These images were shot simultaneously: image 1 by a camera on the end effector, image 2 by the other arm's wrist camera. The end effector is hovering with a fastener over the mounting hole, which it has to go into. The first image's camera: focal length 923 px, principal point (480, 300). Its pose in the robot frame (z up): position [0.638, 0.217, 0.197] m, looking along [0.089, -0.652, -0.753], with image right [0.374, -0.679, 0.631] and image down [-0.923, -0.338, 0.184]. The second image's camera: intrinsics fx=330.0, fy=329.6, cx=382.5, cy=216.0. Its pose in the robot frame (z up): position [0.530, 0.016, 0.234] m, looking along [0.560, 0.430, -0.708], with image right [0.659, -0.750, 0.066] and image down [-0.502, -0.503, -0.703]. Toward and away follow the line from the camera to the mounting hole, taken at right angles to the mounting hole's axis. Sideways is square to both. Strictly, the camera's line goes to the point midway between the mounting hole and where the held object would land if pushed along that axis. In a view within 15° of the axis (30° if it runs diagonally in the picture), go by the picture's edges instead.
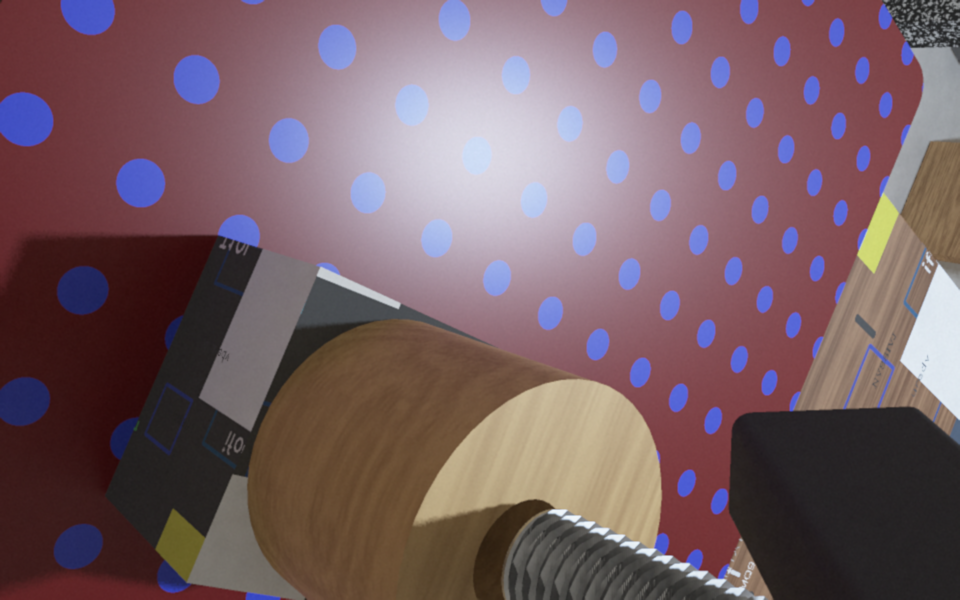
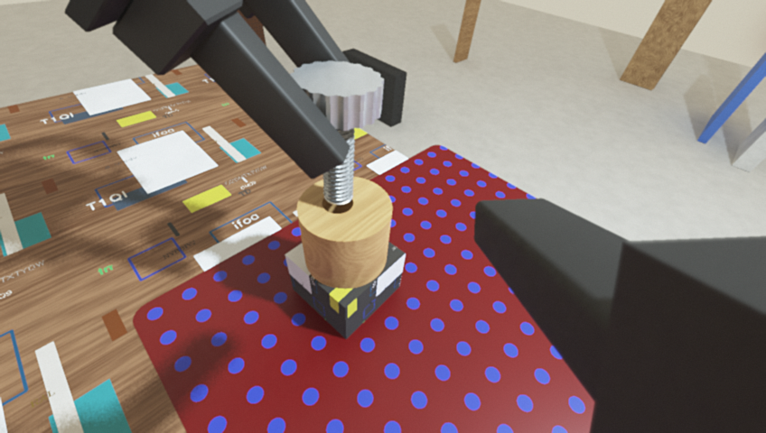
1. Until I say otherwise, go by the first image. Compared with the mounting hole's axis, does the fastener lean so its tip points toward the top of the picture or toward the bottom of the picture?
down

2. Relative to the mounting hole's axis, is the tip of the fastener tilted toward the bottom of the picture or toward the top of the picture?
down
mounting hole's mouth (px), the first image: (520, 557)
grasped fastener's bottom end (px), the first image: (541, 562)
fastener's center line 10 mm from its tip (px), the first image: (595, 590)
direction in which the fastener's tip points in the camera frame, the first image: [-0.64, -0.14, 0.76]
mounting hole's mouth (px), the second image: (337, 202)
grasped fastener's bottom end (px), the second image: (338, 196)
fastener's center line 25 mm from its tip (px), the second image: (338, 156)
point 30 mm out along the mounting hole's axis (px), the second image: (335, 157)
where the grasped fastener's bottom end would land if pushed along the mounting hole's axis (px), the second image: (338, 201)
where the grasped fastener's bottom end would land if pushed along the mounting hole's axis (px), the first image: (521, 550)
